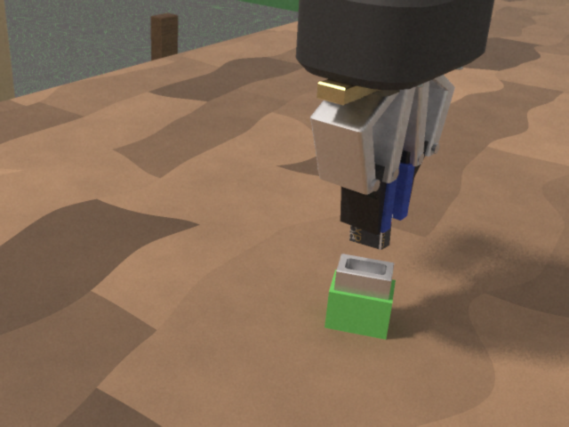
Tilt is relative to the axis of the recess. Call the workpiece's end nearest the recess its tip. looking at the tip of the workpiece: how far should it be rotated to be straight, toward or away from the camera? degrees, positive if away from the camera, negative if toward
+7°

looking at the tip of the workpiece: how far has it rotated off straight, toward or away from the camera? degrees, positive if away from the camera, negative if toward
-7°

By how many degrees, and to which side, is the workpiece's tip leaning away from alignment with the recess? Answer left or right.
3 degrees, right

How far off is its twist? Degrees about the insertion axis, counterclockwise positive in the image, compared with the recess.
-24

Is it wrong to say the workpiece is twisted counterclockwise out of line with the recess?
Yes

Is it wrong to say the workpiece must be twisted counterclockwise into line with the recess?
No
